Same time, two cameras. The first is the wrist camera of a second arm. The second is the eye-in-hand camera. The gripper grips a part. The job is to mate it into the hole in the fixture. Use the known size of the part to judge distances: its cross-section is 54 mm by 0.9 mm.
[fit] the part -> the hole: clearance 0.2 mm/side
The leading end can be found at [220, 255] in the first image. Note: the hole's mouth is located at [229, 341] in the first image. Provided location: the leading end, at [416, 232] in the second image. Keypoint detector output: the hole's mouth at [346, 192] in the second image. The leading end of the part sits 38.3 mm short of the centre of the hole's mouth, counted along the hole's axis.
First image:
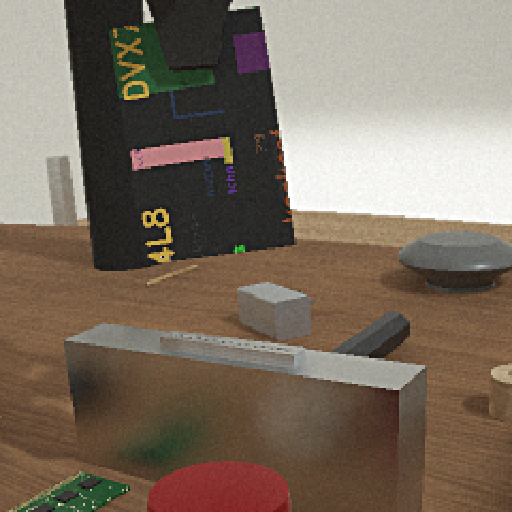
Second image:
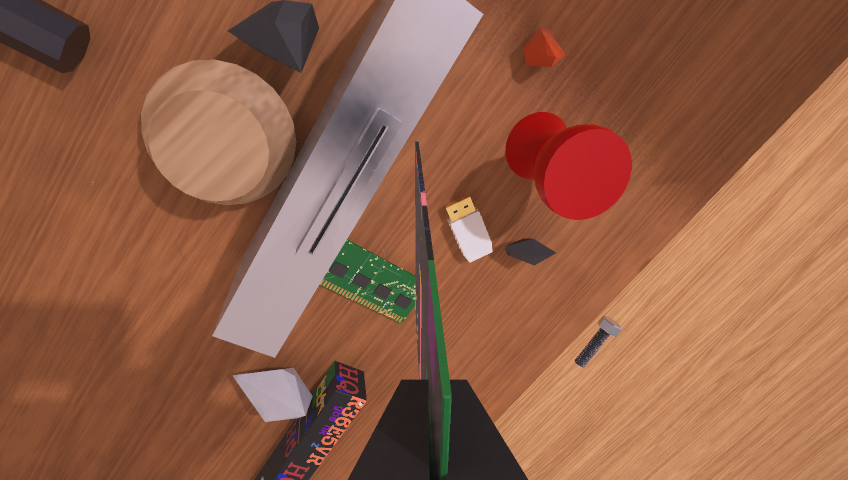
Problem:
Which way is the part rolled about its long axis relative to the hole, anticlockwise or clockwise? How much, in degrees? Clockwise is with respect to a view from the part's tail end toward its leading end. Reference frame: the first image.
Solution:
Anticlockwise, 33°
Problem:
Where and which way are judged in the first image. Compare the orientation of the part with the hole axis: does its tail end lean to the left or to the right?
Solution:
Left
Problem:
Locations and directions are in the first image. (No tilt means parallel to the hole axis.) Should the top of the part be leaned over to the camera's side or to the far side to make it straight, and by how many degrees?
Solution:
To the camera's side, 8 degrees.
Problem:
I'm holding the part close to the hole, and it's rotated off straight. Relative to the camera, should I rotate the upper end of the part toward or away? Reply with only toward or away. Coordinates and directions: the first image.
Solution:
toward
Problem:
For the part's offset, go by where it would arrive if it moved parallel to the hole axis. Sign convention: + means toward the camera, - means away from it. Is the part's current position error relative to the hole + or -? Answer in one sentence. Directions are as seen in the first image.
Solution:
The error is +.
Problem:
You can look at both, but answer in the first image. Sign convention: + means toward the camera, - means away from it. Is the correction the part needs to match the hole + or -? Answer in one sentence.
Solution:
The correction is -.
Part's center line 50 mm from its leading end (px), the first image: [199, 115]
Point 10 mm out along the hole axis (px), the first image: [227, 317]
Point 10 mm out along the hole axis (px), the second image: [347, 202]
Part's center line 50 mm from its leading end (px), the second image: [425, 351]
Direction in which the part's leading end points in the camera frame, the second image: [-0.05, -0.49, 0.87]
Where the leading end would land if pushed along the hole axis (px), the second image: [399, 190]
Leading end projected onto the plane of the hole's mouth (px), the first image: [228, 357]
